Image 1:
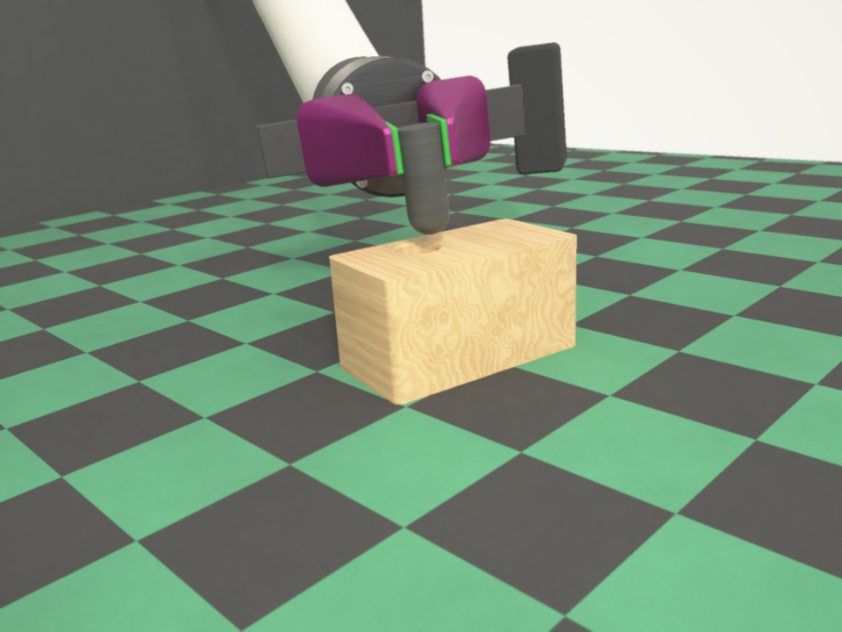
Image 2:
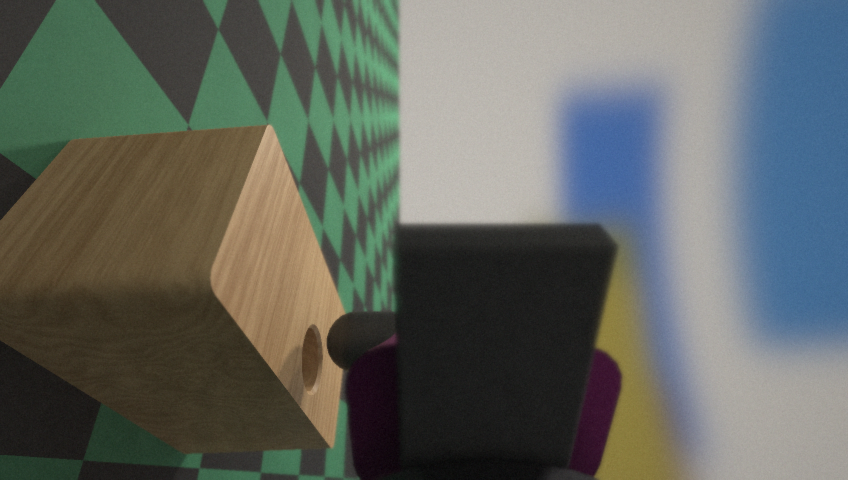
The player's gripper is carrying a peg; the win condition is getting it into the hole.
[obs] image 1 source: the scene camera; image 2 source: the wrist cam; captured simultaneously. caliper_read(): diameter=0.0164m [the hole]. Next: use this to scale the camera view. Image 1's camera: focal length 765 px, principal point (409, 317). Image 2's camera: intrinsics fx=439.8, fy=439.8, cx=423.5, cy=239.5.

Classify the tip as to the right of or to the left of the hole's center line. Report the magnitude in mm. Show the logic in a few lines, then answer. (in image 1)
Tip at (431, 233), hole at (417, 247)
Gap along the axis ≈ 4.9 mm
Pushed straight in, it lands at (431, 246)
Its miss has a component of 14.5 px to the right
Scale that way ≈ 2.66 px/mm
Offset = 14.5 / 2.66 = 5.5 mm
Final answer: 5.5 mm right

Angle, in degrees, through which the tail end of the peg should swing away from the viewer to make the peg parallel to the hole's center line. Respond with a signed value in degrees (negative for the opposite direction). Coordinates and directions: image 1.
2

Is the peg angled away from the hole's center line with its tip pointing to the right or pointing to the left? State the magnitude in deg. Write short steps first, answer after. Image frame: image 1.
Tip at (431, 233)
30 mm back along its center line: (420, 153)
If it were straight, that would be at (426, 152)
The difference has a component of 5.9 px to the left
At about 2.77 px/mm, that's 5.9 / 2.77 = 2.1 mm
Its tail end leans asin(2.1 / 30) = 4° that way, so its tip points to the right
Final answer: 4° right
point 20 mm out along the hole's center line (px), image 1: (414, 194)
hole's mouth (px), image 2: (313, 358)
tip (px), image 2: (327, 341)
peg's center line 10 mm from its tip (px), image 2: (366, 341)
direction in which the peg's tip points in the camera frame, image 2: [-1.00, 0.00, 0.00]
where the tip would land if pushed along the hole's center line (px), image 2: (309, 342)

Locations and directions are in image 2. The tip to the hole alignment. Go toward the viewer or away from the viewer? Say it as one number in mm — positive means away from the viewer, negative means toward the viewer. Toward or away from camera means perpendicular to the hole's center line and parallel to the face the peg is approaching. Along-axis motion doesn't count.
3.4

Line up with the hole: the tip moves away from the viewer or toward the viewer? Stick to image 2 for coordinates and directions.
away

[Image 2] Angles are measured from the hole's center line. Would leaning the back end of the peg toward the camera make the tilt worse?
No

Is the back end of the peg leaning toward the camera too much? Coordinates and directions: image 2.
No
